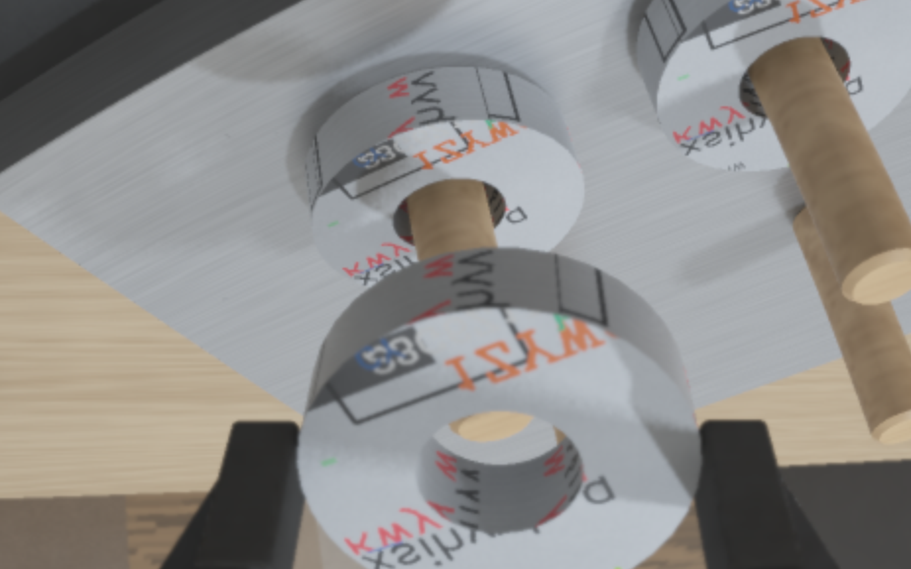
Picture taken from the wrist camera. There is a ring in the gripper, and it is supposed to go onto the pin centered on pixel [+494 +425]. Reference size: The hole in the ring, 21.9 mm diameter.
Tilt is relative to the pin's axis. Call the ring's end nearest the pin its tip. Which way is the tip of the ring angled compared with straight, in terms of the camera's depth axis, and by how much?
Away from the camera, 24°
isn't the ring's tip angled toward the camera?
no
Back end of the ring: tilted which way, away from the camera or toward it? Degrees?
Toward the camera, 24°
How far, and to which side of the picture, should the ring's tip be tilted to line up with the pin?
8° to the left
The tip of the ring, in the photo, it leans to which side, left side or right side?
right
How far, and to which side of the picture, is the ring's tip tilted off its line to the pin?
8° to the right
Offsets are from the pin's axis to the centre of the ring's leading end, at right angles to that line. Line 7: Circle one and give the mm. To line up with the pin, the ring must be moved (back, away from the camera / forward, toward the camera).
Back, away from the camera, 30.1 mm
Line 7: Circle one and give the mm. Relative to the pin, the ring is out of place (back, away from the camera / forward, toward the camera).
Forward, toward the camera, 30.1 mm
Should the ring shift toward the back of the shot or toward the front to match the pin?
Toward the back
